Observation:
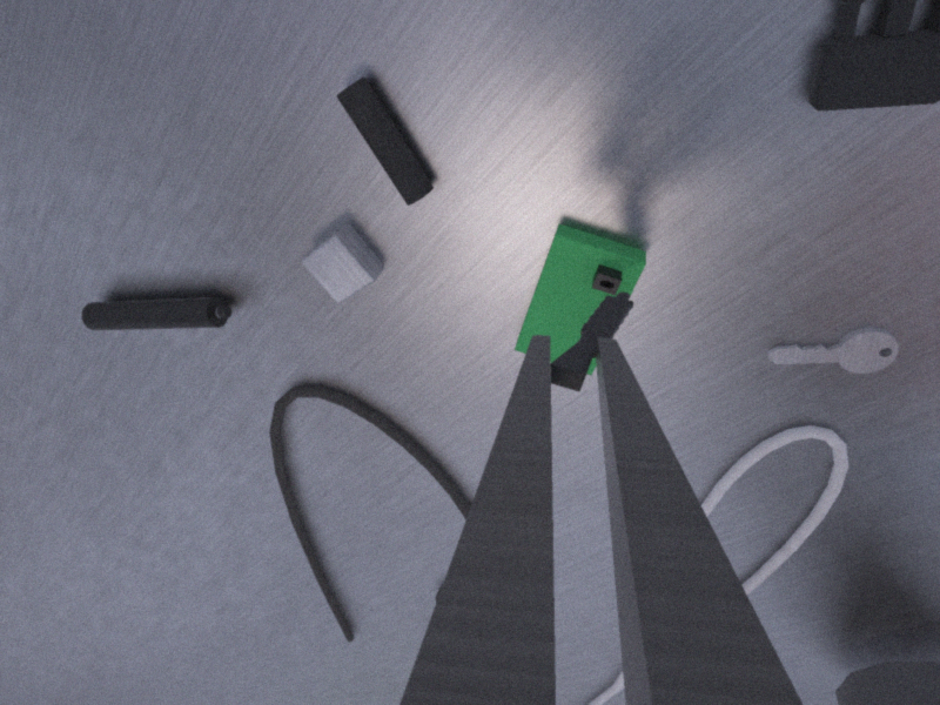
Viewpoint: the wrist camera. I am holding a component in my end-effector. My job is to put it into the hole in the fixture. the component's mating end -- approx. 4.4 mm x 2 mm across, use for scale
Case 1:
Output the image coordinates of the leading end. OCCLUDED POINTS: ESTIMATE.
[624, 294]
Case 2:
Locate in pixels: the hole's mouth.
[606, 284]
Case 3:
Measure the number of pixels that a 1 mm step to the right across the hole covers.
3.0
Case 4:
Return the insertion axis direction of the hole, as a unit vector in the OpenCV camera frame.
[0.23, -0.58, 0.78]
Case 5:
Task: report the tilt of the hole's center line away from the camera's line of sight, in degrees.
29 deg
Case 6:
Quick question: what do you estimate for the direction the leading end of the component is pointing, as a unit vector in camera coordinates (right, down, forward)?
[0.47, -0.44, 0.76]
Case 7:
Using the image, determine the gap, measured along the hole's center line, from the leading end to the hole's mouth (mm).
5.8 mm
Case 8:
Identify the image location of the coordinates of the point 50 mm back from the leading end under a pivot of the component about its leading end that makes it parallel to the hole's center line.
[621, 388]
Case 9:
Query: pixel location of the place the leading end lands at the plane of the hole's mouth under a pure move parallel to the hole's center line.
[624, 286]
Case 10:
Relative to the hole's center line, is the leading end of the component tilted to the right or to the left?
Right
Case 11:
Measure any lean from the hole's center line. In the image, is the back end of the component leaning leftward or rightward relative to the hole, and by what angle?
Leftward, 14°
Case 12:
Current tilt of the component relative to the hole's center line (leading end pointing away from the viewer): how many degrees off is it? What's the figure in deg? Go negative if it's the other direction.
+7
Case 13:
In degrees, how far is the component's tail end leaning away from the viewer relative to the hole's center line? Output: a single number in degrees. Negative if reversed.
-7
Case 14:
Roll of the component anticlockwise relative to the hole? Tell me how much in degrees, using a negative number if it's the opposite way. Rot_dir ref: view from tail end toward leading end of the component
+14
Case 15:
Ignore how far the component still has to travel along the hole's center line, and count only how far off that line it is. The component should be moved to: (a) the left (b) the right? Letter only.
a
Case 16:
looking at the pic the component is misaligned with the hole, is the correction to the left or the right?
to the left
